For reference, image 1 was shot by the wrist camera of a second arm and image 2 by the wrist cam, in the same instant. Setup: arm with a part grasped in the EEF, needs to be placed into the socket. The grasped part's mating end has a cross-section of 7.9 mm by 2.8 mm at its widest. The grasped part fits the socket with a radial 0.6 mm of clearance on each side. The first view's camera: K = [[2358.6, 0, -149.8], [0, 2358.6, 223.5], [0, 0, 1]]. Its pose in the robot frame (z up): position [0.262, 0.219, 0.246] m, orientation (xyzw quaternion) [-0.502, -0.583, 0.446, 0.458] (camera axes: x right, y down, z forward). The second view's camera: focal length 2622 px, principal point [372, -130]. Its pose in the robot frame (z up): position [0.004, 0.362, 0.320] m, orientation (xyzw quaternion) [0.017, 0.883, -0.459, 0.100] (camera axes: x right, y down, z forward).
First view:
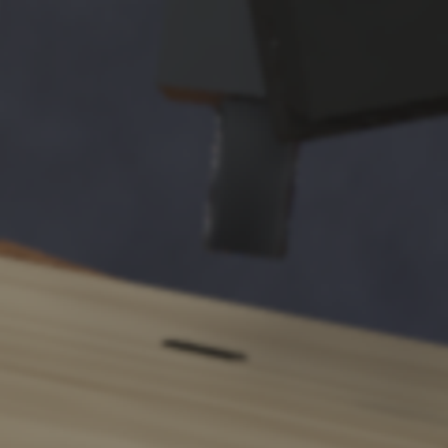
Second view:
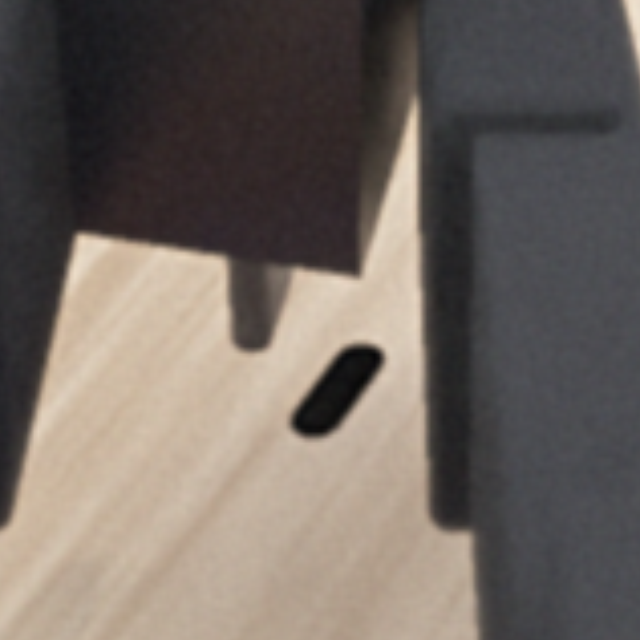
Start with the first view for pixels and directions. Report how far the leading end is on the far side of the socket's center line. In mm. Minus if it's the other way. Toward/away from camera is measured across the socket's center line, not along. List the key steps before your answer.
The first view: leading end at [243, 255], socket at [204, 350]
The second view: leading end at [261, 309], socket at [337, 389]
Let g be the gap along the axis, d the offset away from the first view's camera, and s the offset to the right in the first view
s ≈ 2.6 mm
In the first view it looks 9.4 mm out along the axis: 0.98 g + 0.22 d = 9.4
In the second view it looks -3.3 mm across the axis (right is positive): 0.93 d - 0.37 s = -3.3
Solving: g = 10.2 mm, d = -2.5 mm
=> -2.5
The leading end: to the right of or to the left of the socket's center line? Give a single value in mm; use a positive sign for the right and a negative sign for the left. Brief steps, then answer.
Leading end at [243, 255], socket at [204, 350]
Gap along the axis ≈ 10.2 mm
Pushed straight in, it lands at [231, 359]
Its miss has a component of 27.8 px to the right
Scale that way ≈ 10.53 px/mm
Offset = 27.8 / 10.53 = 2.6 mm
=> 2.6
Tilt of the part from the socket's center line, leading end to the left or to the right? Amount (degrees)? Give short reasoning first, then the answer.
Leading end at [243, 255]
10 mm back along its center line: [257, 150]
If it were straight, that would be at [256, 151]
The difference has a component of 1.2 px to the right
At about 10.74 px/mm, that's 1.2 / 10.74 = 0.1 mm
Its tail end leans asin(0.1 / 10) = 1° that way, so its leading end points to the left
=> Left, 1°
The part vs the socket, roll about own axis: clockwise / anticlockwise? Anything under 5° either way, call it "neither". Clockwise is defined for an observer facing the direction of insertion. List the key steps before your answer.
Across its leading end, its midline runs from [202, 250] to [285, 260]
Matched to the socket, that would run from [205, 250] to [282, 260]
So it's rolled about 18° anticlockwise
=> Anticlockwise
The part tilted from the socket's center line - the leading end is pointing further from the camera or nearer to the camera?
Nearer
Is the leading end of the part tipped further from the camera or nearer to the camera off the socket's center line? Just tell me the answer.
Nearer
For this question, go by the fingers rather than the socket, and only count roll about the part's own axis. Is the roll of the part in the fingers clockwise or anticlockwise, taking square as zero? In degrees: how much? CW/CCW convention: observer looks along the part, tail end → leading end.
Clockwise, 12°
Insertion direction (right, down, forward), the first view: [-0.09, 0.98, 0.18]
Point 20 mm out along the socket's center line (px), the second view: [273, 166]
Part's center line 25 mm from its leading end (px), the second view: [250, 10]
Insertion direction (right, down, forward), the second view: [0.19, 0.81, 0.56]
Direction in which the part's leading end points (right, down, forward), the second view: [0.00, 0.80, 0.60]
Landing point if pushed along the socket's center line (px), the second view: [295, 420]
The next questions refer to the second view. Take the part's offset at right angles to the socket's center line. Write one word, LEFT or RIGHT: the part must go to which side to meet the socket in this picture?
RIGHT
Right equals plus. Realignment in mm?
3.3 mm
